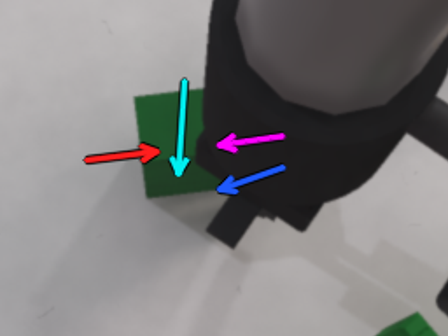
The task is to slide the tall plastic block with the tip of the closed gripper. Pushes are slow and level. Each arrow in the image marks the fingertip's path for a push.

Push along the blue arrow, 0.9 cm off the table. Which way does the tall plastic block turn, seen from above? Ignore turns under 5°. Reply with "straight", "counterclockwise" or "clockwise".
clockwise
